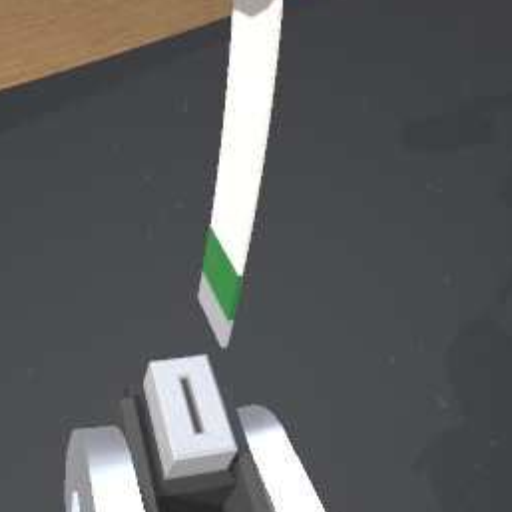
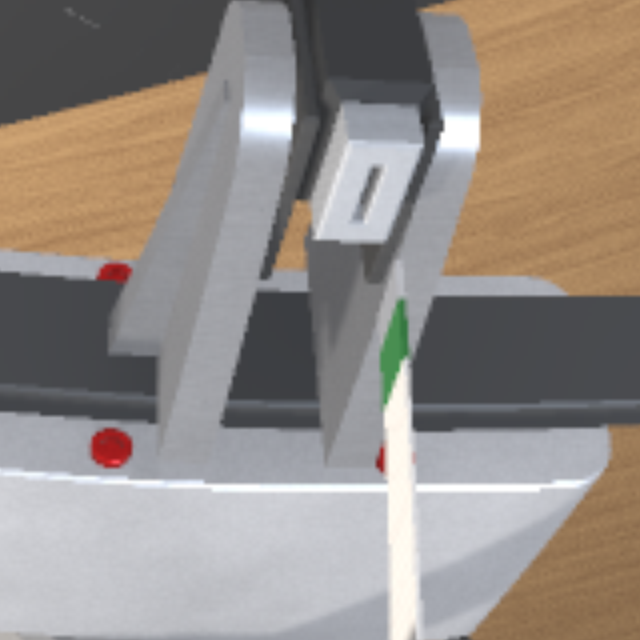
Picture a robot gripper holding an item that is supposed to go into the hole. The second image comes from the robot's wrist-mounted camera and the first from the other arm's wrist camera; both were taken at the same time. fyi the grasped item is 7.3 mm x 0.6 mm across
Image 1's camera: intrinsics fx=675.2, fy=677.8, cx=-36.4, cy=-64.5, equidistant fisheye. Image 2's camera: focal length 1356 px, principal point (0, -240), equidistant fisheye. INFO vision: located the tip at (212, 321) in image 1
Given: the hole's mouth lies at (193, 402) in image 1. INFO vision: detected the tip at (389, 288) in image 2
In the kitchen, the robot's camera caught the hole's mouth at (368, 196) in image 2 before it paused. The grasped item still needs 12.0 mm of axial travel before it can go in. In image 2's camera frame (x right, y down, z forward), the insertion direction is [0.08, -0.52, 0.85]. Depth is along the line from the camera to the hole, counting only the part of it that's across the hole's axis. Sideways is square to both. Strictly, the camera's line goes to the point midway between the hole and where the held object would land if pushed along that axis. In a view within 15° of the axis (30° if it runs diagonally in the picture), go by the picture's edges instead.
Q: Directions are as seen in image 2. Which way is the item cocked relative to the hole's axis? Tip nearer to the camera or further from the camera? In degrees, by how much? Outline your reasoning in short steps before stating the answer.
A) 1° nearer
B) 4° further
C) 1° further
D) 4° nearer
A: If it were straight, the item would be seen about 54° from end-on
It's seen about 50° from end-on
Its tail end leans 54 - 50 = 4° nearer to the camera, so its tip points further from the camera
Answer: B
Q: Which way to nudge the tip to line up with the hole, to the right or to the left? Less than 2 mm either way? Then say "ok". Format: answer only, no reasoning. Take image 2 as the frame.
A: ok
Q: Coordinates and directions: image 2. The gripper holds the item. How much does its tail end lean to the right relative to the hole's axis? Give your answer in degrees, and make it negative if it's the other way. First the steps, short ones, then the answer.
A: Tip at (389, 288)
30 mm back along its center line: (405, 615)
If it were straight, that would be at (432, 623)
The difference has a component of 26.1 px to the left
At about 14.81 px/mm, that's 26.1 / 14.81 = 1.8 mm
Its tail end leans asin(1.8 / 30) = 3° that way, so its tip points to the right
Answer: -3
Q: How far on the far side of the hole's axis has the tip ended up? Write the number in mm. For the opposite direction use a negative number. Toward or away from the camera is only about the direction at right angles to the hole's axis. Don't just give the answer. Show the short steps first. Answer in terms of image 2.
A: Image 2: tip at (389, 288), hole at (368, 196)
Image 1: tip at (212, 321), hole at (193, 402)
Let g be the gap along the axis, d the offset away from image 2's camera, and s the offset to the right in image 2
s ≈ 0.6 mm
In image 2 it looks 7.8 mm out along the axis: 0.77 g + 0.64 d = 7.8
In image 1 it looks 8.4 mm out along the axis: 0.57 g - 0.51 d + 0.65 s = 8.4
Solving: g = 12.0 mm, d = -2.3 mm
Answer: -2.3
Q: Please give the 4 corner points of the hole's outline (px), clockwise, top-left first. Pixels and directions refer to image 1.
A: (180, 376), (189, 375), (205, 430), (196, 432)
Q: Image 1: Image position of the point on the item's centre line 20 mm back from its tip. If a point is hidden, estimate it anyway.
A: (239, 160)
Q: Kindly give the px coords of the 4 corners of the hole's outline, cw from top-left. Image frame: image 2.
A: (373, 167), (384, 168), (363, 224), (352, 223)
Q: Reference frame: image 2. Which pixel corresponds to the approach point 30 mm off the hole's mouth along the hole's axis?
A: (408, 492)
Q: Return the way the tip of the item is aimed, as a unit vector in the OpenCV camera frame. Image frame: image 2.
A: [0.15, -0.47, 0.87]
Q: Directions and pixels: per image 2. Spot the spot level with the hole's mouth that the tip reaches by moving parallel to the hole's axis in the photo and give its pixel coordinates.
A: (373, 180)
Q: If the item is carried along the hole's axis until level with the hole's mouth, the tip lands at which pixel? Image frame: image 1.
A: (187, 387)
